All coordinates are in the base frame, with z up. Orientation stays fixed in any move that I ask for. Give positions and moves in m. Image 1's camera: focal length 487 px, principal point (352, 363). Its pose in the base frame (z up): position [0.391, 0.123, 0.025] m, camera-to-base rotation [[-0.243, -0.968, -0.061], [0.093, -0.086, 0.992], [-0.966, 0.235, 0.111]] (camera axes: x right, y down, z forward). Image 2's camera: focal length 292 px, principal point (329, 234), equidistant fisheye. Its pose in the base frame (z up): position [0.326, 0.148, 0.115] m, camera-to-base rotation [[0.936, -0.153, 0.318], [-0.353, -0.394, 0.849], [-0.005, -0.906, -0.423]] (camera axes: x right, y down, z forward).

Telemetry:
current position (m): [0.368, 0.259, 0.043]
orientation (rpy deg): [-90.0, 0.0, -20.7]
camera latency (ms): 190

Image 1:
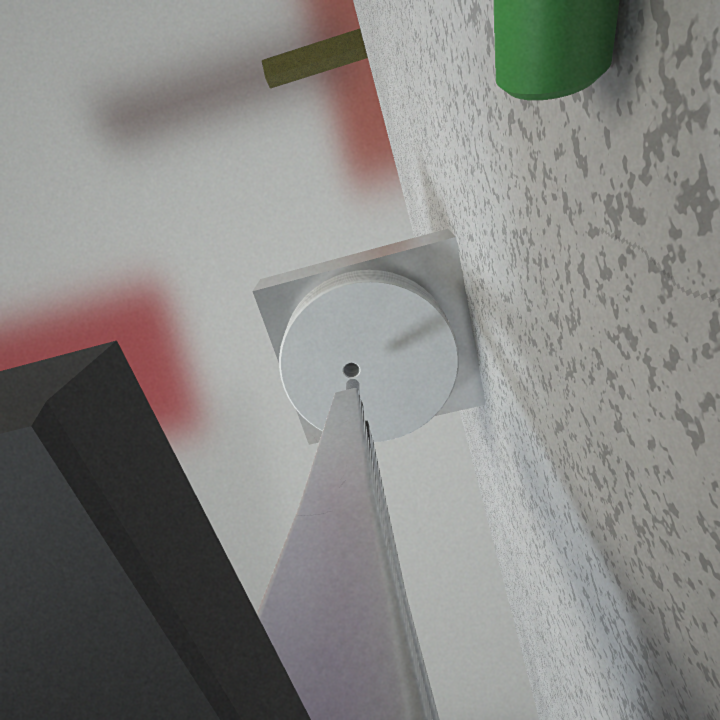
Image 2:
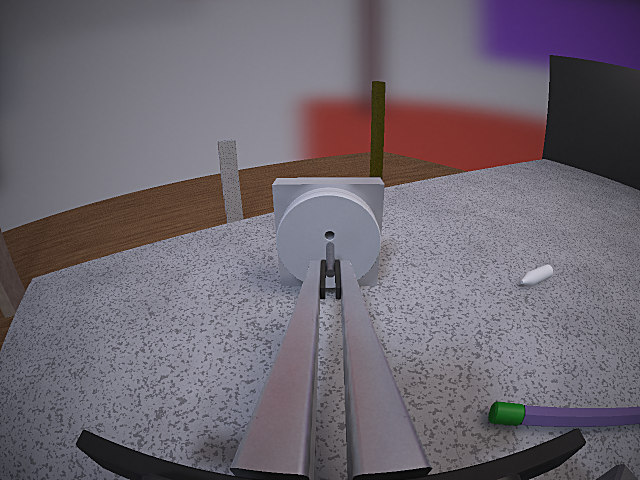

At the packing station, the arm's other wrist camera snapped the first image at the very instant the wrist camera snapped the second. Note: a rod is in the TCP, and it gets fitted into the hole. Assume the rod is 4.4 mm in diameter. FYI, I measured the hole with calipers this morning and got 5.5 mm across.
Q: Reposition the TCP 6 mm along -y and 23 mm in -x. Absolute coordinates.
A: [0.345, 0.253, 0.043]

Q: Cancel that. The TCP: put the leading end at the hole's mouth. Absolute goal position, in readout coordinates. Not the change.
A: [0.372, 0.270, 0.044]

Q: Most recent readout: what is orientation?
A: [-90.0, 0.0, -20.7]
